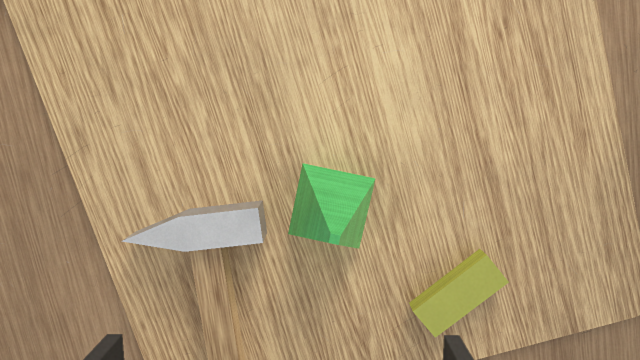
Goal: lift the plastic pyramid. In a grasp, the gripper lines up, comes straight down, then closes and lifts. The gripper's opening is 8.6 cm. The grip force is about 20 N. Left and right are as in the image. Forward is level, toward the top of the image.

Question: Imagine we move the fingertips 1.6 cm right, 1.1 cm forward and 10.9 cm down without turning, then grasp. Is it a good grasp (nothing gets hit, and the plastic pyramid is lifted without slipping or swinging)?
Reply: Yes
